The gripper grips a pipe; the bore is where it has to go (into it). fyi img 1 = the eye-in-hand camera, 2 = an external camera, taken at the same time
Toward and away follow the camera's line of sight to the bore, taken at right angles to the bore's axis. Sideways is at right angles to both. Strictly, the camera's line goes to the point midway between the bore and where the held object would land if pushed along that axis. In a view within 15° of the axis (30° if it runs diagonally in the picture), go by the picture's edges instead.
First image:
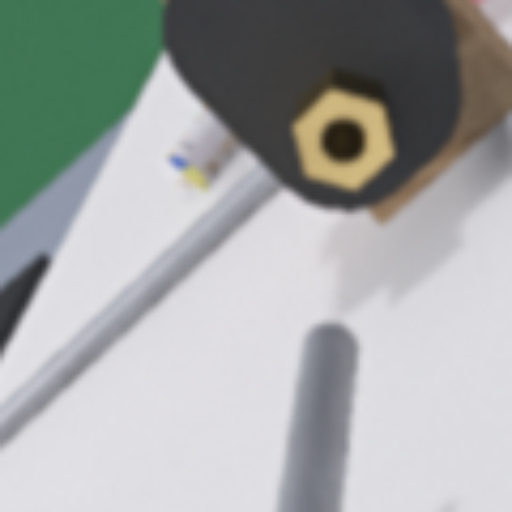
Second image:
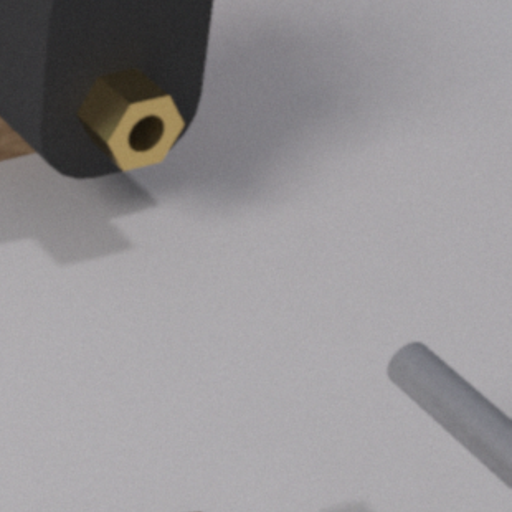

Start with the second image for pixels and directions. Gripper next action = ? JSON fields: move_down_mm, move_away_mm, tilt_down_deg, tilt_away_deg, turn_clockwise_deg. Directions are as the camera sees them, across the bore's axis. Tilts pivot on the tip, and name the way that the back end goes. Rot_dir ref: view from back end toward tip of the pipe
{"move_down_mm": 0.4, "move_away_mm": 0.4, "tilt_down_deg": 0, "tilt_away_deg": 2, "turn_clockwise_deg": 0}
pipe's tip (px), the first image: [330, 348]
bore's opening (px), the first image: [343, 140]
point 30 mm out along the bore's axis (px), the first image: [339, 228]
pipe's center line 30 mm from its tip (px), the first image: [311, 487]
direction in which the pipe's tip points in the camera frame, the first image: [0.05, -0.60, 0.80]
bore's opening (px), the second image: [146, 133]
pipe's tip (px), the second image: [407, 362]
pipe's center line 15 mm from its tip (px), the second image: [482, 429]
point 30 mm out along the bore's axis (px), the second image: [257, 232]
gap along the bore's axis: 63.7 mm
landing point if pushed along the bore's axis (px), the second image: [146, 130]
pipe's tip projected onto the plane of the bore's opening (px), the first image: [340, 137]
